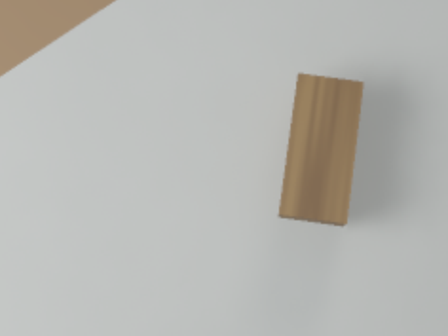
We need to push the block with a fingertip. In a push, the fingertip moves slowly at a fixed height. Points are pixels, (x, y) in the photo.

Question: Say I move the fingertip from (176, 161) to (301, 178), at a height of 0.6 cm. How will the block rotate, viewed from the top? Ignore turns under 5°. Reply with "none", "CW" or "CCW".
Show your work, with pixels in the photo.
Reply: In the photo, it goes mostly right.
The center of mass is at (320, 150).
The push's line passes below the center of mass.
Pushing right, below the center of mass, turns it counterclockwise.
Answer: CCW
